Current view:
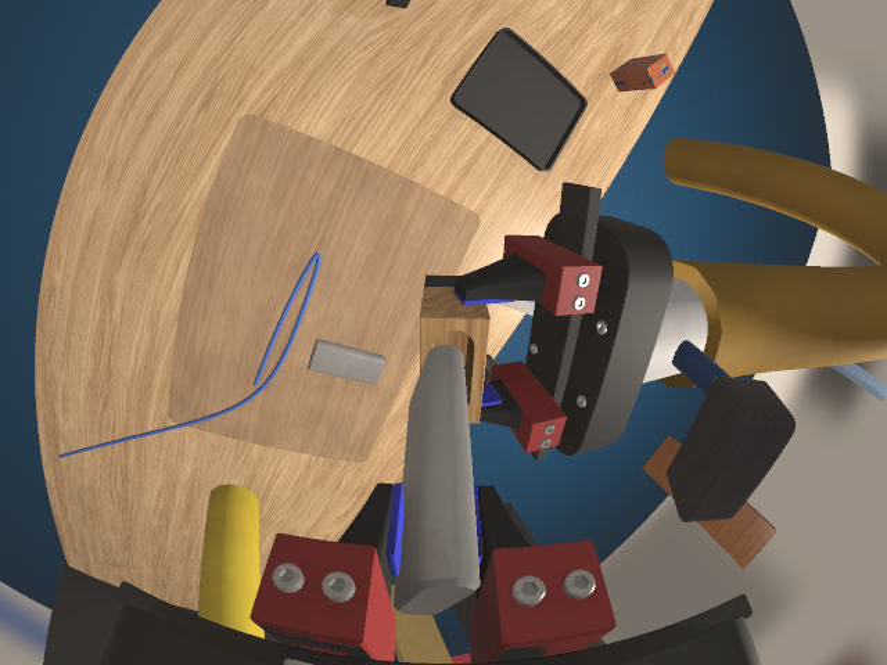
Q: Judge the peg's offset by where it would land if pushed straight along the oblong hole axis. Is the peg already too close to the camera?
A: No
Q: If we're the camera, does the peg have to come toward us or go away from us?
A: toward us
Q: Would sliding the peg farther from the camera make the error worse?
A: Yes
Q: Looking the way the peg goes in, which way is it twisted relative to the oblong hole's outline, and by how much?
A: Clockwise, 16.2°
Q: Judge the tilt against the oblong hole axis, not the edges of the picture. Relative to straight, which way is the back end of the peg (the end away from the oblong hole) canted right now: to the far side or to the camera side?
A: Far side
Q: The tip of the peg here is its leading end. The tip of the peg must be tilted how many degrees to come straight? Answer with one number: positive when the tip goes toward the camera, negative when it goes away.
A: -6.1°
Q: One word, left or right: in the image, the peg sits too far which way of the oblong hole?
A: left
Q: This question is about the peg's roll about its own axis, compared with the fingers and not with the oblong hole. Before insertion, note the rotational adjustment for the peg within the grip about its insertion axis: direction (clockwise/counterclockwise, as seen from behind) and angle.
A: Counterclockwise, 16.2°
